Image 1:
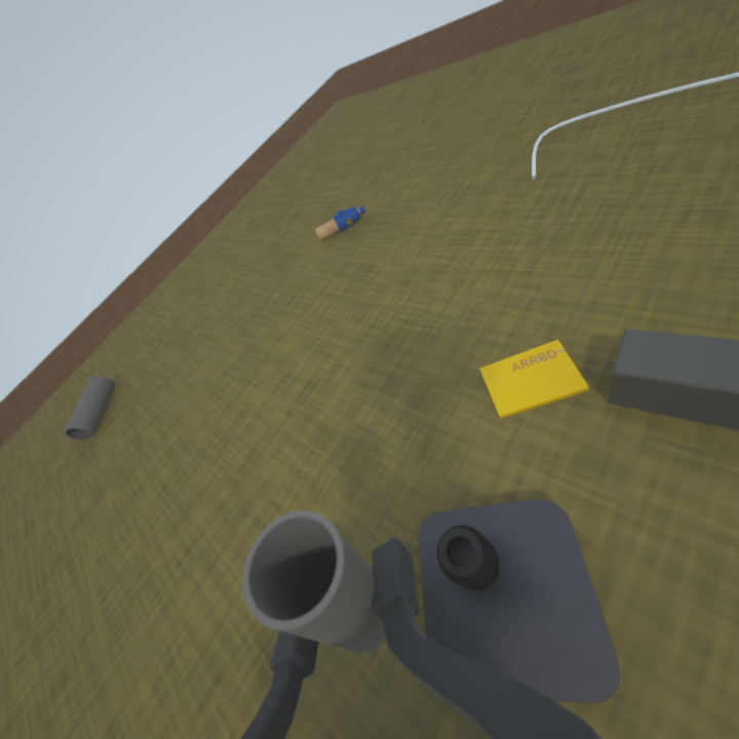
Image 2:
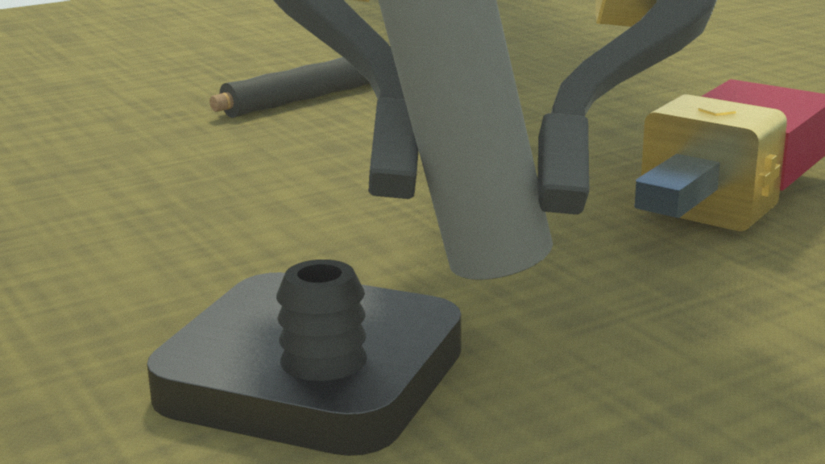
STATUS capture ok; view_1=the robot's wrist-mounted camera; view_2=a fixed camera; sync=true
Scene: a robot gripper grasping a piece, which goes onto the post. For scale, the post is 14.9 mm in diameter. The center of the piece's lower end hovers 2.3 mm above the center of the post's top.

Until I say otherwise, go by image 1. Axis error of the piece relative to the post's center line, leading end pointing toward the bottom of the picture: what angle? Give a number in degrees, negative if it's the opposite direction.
8.3
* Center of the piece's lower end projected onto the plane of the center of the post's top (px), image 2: (501, 268)
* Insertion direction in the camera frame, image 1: [0.43, 0.55, 0.72]
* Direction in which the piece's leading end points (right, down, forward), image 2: [0.25, 0.90, 0.37]
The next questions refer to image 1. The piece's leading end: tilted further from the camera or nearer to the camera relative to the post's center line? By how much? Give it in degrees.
10.8 deg further
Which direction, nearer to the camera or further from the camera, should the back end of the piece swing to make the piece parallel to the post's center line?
Further
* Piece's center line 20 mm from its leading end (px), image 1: (341, 596)
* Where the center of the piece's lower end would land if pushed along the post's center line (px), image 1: (365, 610)
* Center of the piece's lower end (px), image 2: (501, 255)
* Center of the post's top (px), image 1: (459, 551)
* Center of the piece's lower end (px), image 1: (362, 610)
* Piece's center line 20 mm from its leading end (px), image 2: (473, 144)
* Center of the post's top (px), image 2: (319, 273)
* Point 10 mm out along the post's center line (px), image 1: (449, 544)
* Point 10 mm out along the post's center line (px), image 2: (316, 217)
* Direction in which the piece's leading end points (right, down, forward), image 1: [0.22, 0.65, 0.72]
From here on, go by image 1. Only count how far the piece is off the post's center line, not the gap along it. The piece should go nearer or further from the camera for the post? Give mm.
Nearer, 23 mm.
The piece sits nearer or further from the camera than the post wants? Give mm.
Further, 23 mm.
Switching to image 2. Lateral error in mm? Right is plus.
30 mm
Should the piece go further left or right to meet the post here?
left
